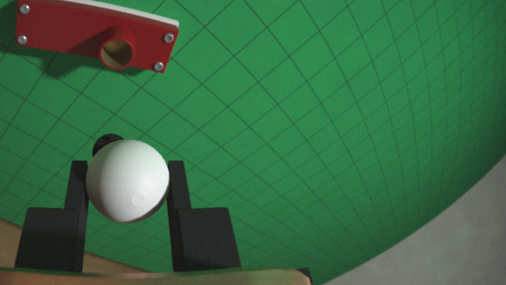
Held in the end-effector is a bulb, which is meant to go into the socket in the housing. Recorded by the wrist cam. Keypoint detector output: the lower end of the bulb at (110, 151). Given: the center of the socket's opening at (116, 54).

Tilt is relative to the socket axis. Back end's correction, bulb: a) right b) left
b

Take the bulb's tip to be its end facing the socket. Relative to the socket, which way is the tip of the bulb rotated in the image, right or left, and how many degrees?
Left, 10.4 degrees

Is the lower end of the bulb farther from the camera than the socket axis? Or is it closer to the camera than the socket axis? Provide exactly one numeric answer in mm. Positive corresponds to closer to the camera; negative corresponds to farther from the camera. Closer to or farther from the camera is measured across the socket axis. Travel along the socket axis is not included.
-17

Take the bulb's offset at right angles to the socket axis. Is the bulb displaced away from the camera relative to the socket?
Yes

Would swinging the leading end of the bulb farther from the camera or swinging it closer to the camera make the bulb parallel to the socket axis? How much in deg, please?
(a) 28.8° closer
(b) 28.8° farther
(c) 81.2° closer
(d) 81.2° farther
a

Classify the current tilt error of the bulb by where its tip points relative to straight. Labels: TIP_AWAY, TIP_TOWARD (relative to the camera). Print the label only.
TIP_AWAY
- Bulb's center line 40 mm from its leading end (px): (131, 187)
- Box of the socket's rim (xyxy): [101, 40, 132, 67]
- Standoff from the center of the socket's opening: 62 mm
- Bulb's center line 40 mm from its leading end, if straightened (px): (106, 230)
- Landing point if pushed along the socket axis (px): (115, 79)
